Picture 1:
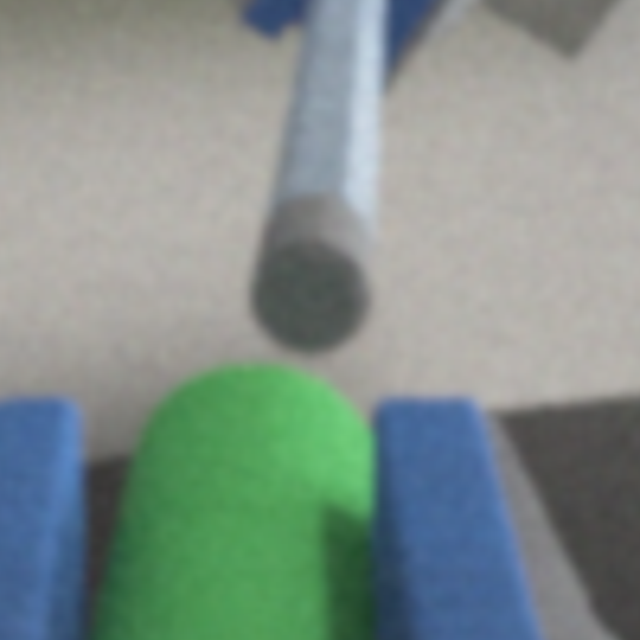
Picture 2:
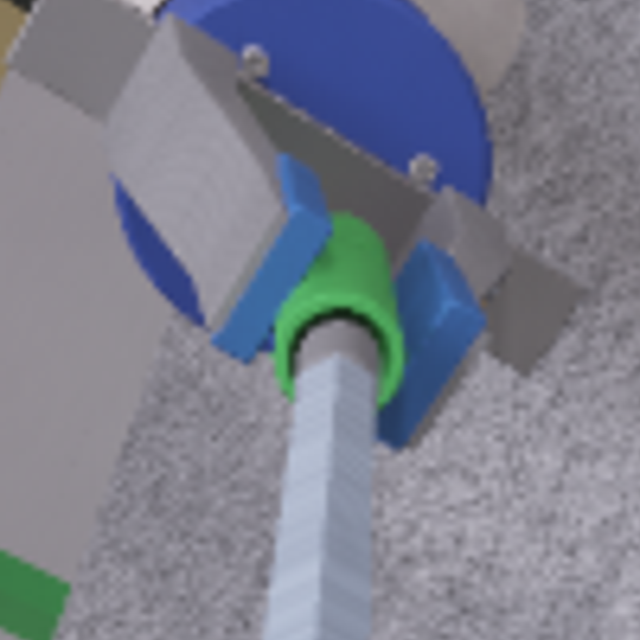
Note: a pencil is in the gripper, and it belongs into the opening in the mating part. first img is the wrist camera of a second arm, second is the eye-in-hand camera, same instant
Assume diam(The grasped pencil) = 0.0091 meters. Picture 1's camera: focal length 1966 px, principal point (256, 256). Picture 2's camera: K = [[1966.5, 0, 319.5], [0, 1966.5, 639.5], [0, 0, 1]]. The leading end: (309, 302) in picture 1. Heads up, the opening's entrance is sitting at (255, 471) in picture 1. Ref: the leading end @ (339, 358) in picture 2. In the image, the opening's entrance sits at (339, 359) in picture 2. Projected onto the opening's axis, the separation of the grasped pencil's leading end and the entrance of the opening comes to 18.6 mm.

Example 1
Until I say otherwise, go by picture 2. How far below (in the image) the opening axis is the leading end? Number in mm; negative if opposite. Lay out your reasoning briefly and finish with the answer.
Leading end at (339, 358), opening at (339, 359)
Gap along the axis ≈ 18.6 mm
Pushed straight in, it lands at (336, 318)
Its miss has a component of 40.9 px toward the top of the picture
Scale that way ≈ 8.08 px/mm
Offset = 40.9 / 8.08 = 5.1 mm
=> -5.1
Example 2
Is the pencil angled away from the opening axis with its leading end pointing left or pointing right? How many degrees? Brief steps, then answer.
Leading end at (339, 358)
50 mm back along its center line: (326, 519)
If it were straight, that would be at (349, 502)
The difference has a component of 22.2 px left
At about 11.25 px/mm, that's 22.2 / 11.25 = 2.0 mm
Its back end leans asin(2.0 / 50) = 2° that way, so its leading end points right
=> 2° right
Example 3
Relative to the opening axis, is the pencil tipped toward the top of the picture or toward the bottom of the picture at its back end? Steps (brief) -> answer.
Leading end at (339, 358)
50 mm back along its center line: (326, 519)
If it were straight, that would be at (349, 502)
The difference has a component of 17.0 px toward the bottom of the picture
At about 10.65 px/mm, that's 17.0 / 10.65 = 1.6 mm
Its back end leans asin(1.6 / 50) = 2° that way, so its leading end points toward the top of the picture
=> down
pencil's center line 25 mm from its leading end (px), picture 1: (321, 199)
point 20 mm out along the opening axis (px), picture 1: (269, 344)
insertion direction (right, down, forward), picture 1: [-0.05, 0.38, -0.92]
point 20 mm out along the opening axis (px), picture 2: (342, 405)
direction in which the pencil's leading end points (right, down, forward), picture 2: [0.03, -0.42, 0.91]
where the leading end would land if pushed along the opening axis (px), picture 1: (301, 416)
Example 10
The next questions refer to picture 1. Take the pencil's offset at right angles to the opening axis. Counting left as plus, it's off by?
-2.7 mm
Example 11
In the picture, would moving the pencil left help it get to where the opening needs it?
Yes
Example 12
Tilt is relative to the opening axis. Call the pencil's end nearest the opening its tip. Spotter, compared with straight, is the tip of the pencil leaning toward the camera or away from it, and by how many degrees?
Toward the camera, 3°
